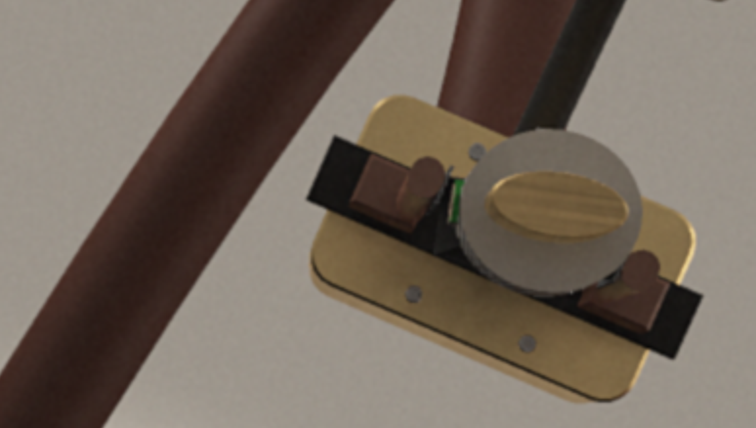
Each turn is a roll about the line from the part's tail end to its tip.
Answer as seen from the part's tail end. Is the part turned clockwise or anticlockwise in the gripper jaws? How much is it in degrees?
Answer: 16° clockwise
